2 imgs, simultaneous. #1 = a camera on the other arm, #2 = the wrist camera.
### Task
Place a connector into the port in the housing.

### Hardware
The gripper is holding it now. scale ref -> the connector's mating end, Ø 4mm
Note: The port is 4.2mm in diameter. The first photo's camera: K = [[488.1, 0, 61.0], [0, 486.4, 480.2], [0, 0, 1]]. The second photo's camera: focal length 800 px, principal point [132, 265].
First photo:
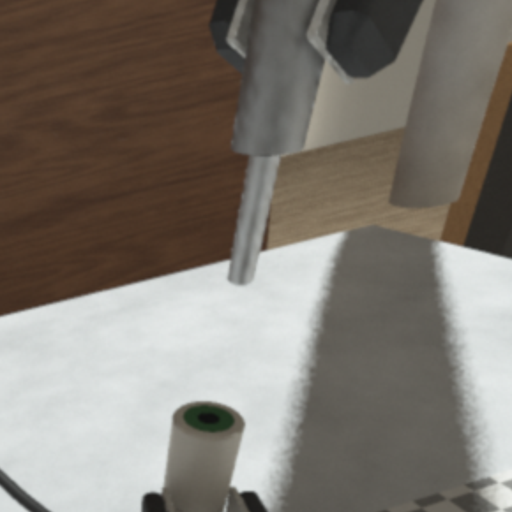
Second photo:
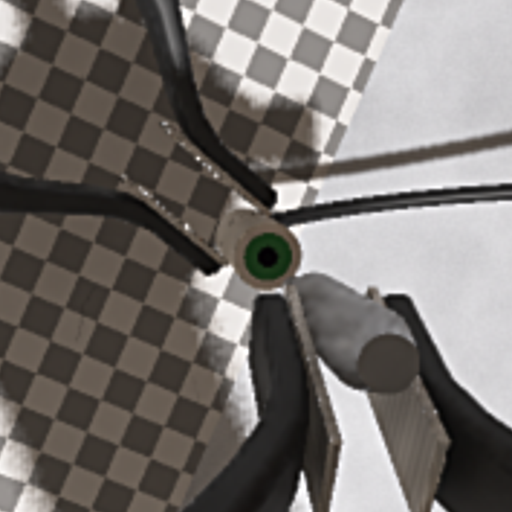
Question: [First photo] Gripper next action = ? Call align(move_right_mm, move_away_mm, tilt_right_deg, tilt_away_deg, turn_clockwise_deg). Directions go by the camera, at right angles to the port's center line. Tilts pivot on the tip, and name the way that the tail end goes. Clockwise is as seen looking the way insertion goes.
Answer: align(-0.8, -1.1, 0, 4, 0)
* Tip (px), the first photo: [239, 282]
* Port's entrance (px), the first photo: [208, 418]
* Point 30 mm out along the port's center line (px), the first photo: [240, 250]
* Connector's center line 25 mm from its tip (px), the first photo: [280, 80]
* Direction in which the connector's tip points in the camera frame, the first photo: [0.05, 0.72, 0.69]
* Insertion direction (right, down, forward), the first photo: [0.04, 0.76, 0.65]
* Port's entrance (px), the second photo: [267, 257]
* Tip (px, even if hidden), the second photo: [293, 287]
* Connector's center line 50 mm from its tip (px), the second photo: [374, 352]
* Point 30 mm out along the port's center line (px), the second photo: [300, 285]
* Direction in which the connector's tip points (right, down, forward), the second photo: [0.03, -0.10, 0.99]
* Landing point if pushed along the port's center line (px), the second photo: [267, 263]
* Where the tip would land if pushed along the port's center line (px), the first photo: [213, 415]
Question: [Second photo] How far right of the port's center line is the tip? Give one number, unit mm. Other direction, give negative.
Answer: 0
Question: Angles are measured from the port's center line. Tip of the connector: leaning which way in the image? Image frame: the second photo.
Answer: Right
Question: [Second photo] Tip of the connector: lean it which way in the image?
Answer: Left
